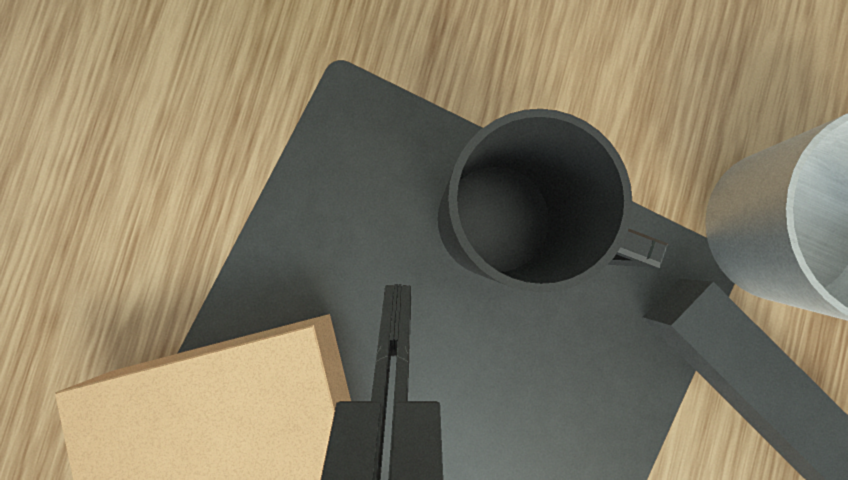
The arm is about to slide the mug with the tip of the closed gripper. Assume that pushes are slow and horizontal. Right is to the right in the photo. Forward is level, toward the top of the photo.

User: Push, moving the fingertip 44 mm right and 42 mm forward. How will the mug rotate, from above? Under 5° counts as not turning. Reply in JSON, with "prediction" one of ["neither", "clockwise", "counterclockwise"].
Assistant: {"prediction": "clockwise"}
